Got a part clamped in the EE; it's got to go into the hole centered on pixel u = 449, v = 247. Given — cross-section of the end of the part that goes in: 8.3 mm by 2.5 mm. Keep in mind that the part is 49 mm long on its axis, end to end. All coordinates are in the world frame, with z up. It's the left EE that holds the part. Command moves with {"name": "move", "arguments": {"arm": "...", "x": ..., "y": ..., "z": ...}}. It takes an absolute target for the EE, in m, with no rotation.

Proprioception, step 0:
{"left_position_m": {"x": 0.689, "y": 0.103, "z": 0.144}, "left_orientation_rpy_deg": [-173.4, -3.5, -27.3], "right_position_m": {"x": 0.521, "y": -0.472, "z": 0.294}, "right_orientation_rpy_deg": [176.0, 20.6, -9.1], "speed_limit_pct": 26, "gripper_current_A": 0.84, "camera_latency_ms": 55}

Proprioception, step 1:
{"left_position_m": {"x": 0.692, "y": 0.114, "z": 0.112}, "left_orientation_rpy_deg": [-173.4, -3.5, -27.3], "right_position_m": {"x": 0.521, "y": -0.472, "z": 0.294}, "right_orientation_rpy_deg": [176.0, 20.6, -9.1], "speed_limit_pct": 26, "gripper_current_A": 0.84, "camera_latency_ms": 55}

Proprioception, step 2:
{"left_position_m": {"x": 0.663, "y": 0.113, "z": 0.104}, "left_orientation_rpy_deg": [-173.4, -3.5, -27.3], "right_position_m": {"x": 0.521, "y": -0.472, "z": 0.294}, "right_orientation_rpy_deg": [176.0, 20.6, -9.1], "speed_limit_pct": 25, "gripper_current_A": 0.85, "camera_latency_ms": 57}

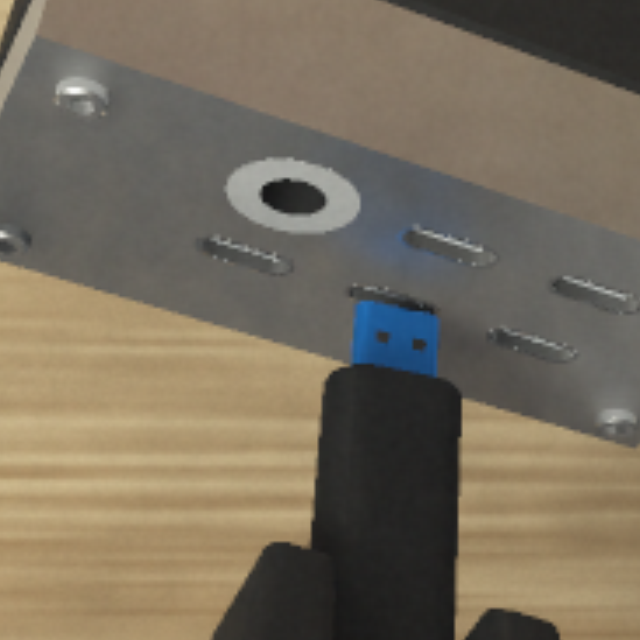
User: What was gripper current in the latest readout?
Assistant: 0.85 A

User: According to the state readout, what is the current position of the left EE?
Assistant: {"x": 0.663, "y": 0.113, "z": 0.104}
